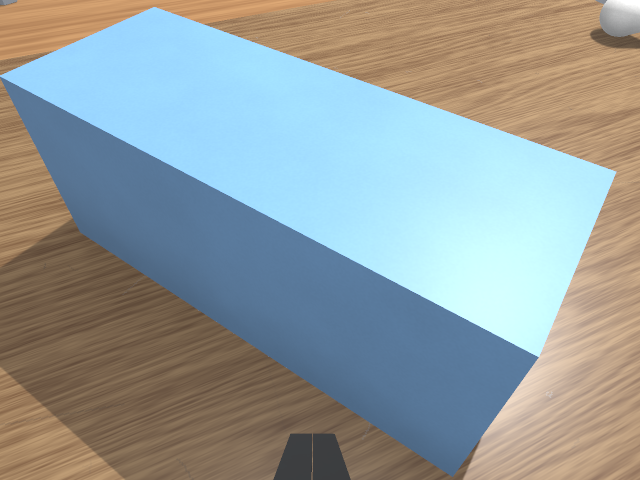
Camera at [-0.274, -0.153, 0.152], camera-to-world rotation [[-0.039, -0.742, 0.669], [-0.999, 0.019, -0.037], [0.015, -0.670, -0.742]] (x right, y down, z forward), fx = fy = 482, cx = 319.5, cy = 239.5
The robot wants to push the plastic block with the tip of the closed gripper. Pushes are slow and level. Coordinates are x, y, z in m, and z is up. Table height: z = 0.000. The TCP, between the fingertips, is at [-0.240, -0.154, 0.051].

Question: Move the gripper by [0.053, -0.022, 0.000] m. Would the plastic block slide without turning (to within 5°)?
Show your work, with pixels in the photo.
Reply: The push goes from [312, 447] to [387, 249].
In the photo, it goes mostly up.
The center of mass is at [282, 209]. Projected to the push's height, it's at [280, 175].
The push's line passes right of the center of mass.
Pushing up, right of the center of mass, turns it counterclockwise.
Answer: No

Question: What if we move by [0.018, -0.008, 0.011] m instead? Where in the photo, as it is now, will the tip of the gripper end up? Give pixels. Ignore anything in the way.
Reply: [350, 339]
